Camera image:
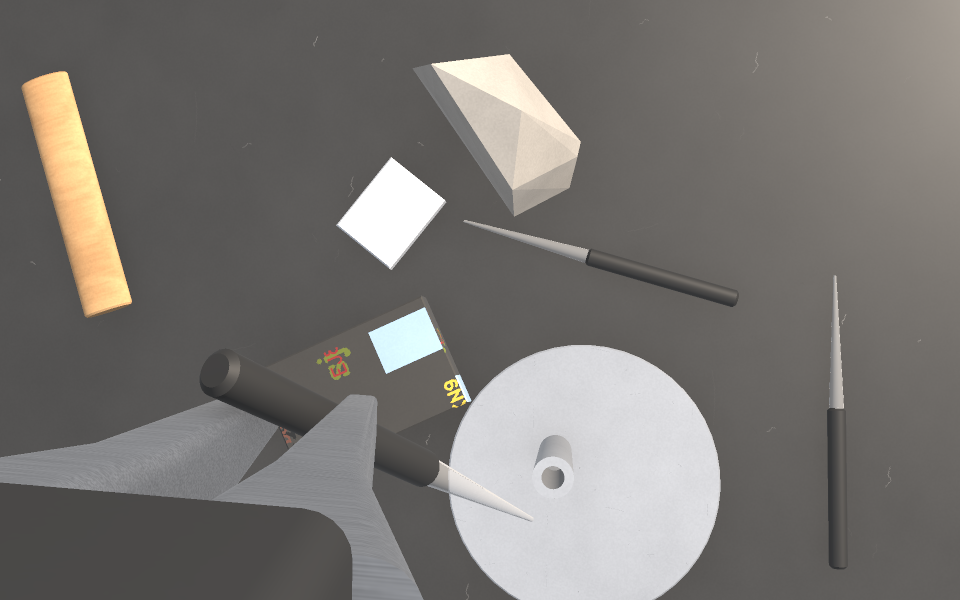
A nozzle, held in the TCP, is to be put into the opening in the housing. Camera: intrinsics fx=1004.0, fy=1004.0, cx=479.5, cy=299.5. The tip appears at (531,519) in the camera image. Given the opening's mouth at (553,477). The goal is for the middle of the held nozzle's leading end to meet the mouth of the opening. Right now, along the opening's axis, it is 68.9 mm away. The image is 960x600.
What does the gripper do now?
Swing the nozzle's tail end 21.0° right and 18.3° down in the image, pivoting on its tip. Shift the nozzle 4.0 mm right and 1.1 mm up in the image. Then slide it straight in.
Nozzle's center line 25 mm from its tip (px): (483,496)
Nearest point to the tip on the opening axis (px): (549,514)
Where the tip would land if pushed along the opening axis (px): (539,481)
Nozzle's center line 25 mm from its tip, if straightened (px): (527,539)
